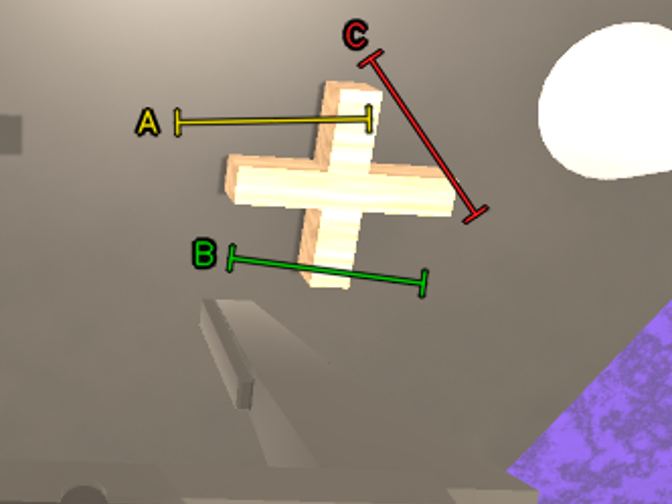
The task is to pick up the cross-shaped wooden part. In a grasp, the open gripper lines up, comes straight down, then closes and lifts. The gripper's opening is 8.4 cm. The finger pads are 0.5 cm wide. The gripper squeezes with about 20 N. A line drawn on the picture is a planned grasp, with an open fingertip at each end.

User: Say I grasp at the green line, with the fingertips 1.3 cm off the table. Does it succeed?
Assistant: Yes
